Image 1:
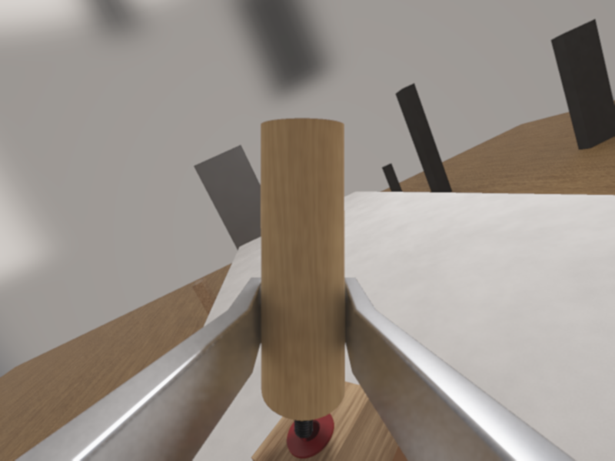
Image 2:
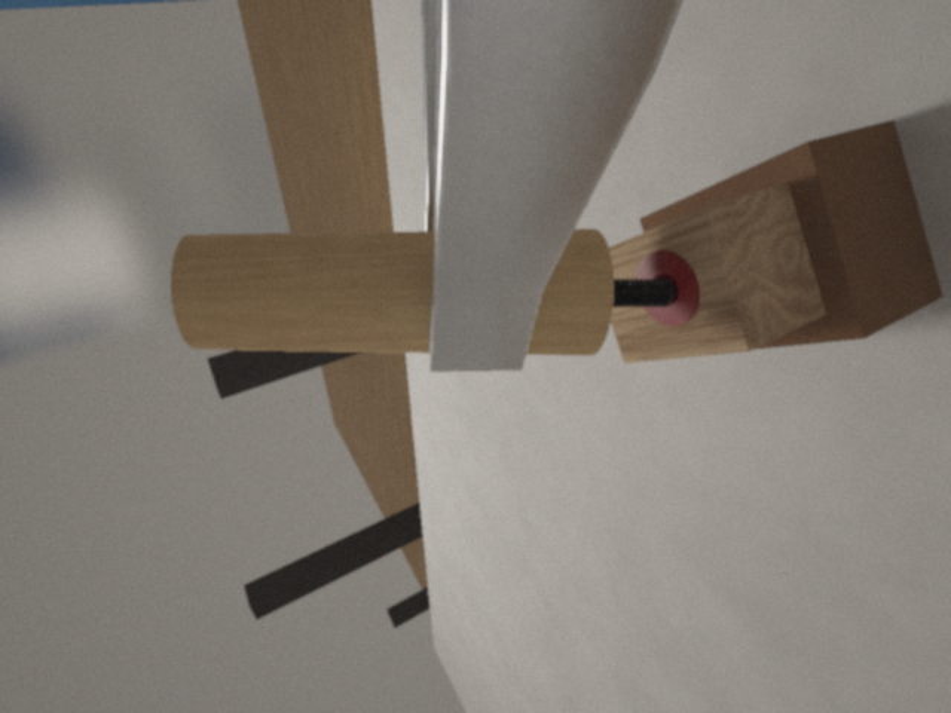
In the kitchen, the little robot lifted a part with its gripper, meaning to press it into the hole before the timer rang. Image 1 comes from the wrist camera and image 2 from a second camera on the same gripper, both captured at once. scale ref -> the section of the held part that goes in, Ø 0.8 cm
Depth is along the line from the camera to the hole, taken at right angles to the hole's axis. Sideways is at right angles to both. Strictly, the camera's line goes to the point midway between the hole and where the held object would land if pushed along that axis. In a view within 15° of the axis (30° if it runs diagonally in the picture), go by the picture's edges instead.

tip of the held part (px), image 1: [303, 430]
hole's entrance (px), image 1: [309, 430]
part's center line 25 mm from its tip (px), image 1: [303, 378]
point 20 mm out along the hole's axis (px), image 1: [289, 393]
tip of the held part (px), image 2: [666, 293]
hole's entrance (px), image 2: [664, 289]
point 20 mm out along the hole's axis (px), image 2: [610, 309]
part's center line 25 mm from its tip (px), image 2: [578, 293]
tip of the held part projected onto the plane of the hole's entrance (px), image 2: [670, 291]
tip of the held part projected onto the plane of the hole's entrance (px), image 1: [305, 433]
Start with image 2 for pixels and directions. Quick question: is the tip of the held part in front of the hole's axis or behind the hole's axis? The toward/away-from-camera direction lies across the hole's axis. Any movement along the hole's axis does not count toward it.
in front
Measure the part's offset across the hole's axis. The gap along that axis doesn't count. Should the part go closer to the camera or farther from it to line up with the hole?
Farther
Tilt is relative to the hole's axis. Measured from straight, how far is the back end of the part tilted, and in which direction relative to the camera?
15°, away from the camera
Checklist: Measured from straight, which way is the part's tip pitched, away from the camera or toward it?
The tip is pitched 15° toward the camera.
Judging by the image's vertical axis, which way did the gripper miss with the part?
Down
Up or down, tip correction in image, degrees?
Up 19°
